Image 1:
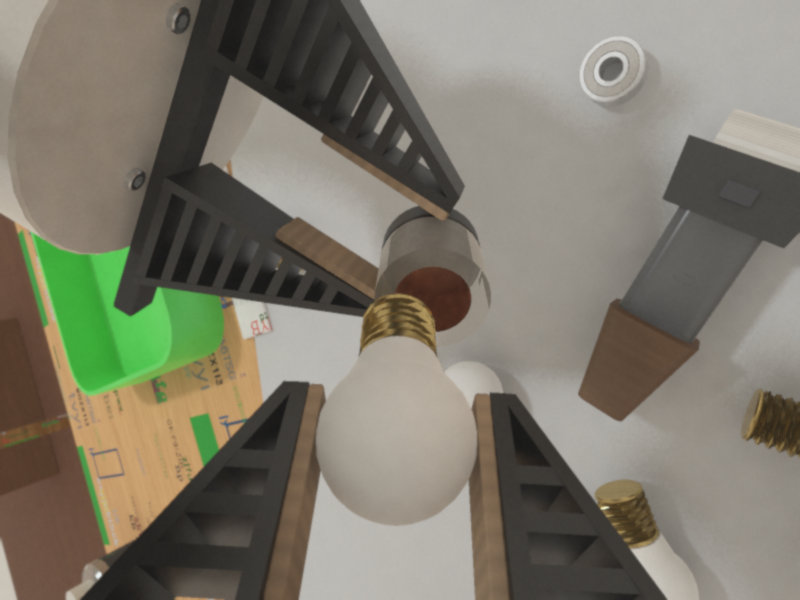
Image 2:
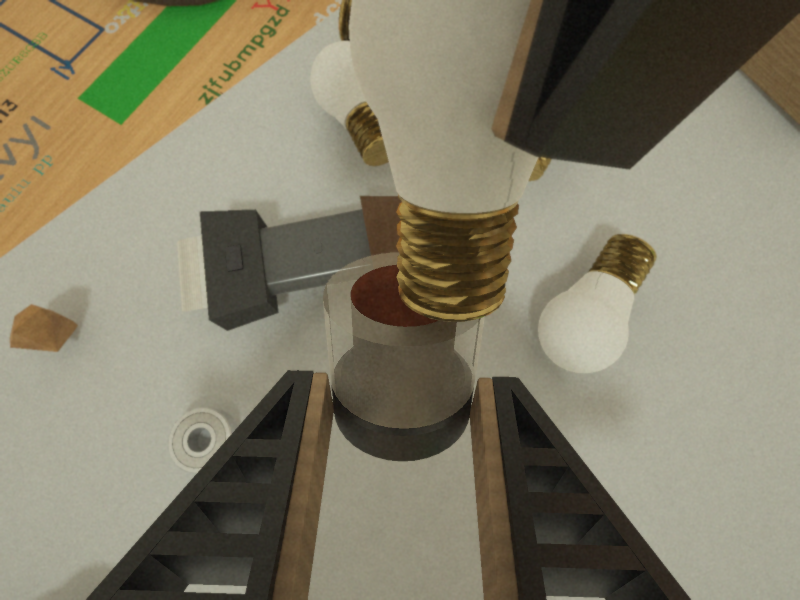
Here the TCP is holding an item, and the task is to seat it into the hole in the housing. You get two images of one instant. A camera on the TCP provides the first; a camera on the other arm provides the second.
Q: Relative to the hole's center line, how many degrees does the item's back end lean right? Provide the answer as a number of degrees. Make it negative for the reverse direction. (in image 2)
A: -1
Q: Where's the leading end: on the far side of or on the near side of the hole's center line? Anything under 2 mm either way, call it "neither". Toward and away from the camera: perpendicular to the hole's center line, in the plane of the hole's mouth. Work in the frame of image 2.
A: Near side
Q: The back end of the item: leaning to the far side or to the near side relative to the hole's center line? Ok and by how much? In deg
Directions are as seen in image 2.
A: 2° to the far side
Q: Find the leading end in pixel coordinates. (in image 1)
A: (398, 322)
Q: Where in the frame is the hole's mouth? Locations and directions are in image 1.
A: (432, 300)
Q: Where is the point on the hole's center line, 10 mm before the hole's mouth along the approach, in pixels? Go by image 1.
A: (433, 331)
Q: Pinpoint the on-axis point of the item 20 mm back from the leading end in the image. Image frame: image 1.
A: (397, 394)
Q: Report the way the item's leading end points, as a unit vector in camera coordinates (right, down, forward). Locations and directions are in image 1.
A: [0.00, -0.53, 0.85]
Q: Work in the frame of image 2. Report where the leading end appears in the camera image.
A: (450, 292)
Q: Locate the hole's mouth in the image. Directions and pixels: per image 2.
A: (405, 292)
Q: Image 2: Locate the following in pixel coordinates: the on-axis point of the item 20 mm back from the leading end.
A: (462, 132)
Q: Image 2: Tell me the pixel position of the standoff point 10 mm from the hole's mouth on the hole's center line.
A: (406, 227)
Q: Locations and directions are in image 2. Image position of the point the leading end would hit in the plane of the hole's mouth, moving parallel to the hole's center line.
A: (449, 311)
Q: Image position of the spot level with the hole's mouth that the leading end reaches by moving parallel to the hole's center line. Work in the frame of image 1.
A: (399, 313)
